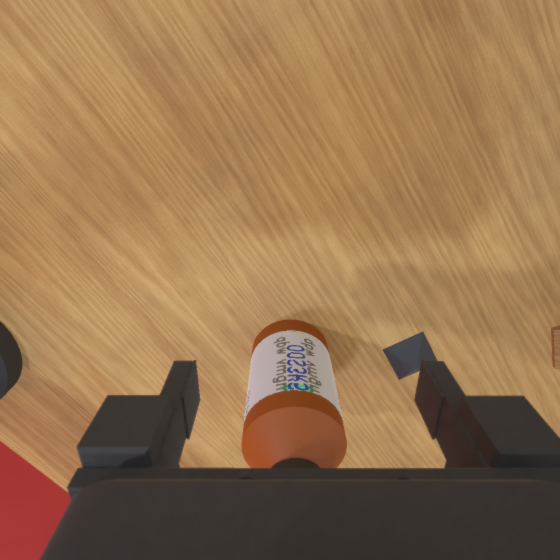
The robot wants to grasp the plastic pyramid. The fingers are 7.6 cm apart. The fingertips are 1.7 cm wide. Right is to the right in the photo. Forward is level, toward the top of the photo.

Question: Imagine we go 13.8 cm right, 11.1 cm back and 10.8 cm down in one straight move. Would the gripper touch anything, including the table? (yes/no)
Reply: yes
